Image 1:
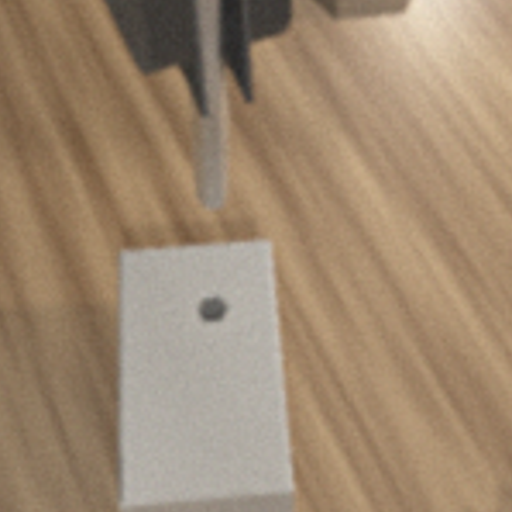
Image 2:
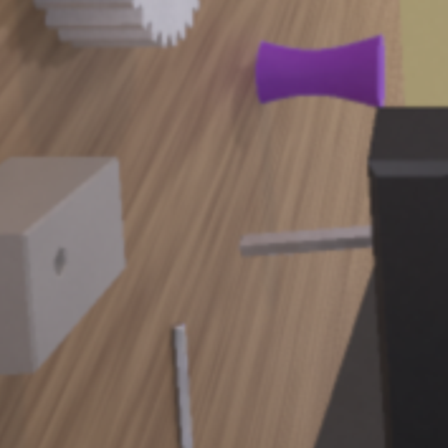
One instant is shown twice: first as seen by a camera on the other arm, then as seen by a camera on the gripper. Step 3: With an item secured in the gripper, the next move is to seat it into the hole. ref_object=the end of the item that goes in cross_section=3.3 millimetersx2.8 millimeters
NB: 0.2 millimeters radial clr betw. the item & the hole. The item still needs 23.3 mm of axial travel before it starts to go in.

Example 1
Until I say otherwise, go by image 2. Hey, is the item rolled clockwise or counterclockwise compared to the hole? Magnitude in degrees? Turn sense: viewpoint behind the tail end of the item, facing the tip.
Can't tell exactly from this view: somewhere between 21 deg clockwise and 11 deg counterclockwise. A closer look or another angle would help.
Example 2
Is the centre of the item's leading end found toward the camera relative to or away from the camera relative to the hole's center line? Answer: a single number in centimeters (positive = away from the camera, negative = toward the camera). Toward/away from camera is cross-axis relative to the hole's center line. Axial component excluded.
0.03
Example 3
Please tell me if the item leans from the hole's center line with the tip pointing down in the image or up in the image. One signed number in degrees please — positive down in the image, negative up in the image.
4
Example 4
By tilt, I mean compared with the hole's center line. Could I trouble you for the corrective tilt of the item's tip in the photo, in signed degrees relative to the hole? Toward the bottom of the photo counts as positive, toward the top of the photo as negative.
-4°
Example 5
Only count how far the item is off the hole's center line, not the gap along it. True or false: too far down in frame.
False
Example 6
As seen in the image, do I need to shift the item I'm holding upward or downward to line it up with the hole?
downward
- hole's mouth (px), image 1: (211, 307)
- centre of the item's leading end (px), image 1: (212, 197)
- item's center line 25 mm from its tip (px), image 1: (205, 31)
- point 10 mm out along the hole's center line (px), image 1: (205, 262)
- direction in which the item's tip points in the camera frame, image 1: [-0.05, 0.50, 0.86]
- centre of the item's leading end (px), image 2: (241, 246)
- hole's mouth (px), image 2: (60, 262)
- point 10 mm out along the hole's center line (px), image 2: (138, 261)
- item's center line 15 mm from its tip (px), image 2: (355, 237)
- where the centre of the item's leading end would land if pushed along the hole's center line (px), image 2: (63, 248)
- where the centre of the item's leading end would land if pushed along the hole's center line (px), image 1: (225, 314)
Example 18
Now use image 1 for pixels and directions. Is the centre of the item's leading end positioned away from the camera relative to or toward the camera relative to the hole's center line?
toward
